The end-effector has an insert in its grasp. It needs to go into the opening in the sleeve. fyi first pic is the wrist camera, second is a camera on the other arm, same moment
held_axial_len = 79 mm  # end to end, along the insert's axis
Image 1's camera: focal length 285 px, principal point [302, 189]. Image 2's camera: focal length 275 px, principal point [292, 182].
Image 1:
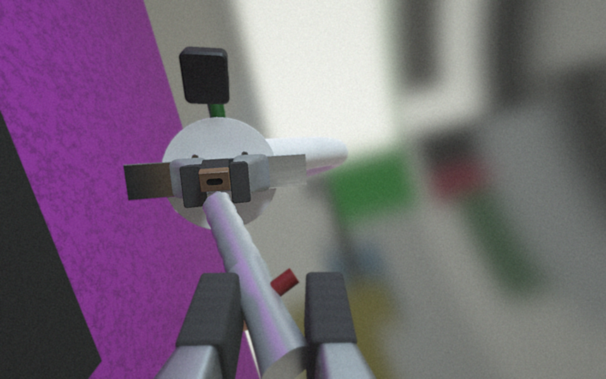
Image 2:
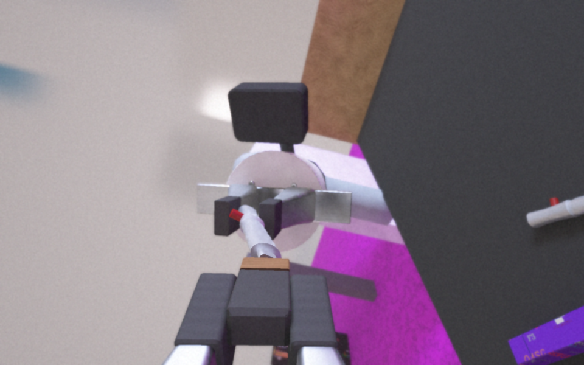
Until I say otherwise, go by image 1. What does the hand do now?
Swing the insert's rear end 14.4° to the left and 4.1° toward the viewer, pivoting on its leading end. Twist it 27.3° clockwise, as seen from its rear end. Shift the insert 3 mm toward the viewer. Then guide it straight in.

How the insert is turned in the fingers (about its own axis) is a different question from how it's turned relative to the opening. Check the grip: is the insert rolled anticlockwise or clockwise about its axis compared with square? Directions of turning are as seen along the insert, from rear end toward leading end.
anticlockwise
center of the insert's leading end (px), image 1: [213, 197]
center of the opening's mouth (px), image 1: [214, 181]
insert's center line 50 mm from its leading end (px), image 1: [248, 275]
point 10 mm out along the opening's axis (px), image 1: [213, 189]
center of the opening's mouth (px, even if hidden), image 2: [266, 271]
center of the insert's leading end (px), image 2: [268, 260]
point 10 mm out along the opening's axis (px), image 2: [268, 256]
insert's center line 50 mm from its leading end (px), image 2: [252, 225]
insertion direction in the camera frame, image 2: [0.02, 0.20, -0.98]
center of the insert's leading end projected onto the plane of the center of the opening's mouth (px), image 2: [266, 279]
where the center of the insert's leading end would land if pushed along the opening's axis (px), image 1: [214, 187]

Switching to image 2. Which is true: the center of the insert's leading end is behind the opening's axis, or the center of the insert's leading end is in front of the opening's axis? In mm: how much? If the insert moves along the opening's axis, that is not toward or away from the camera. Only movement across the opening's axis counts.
behind, 3 mm

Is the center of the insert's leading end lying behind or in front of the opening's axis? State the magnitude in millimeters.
behind, 3 mm
